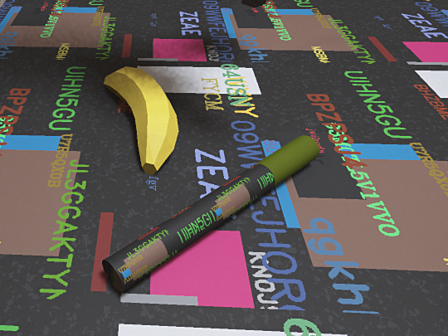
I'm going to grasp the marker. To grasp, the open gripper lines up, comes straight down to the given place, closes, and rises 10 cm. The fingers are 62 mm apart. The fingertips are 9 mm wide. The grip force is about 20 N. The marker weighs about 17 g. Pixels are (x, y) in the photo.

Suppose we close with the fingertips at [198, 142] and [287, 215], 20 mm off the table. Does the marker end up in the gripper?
No.
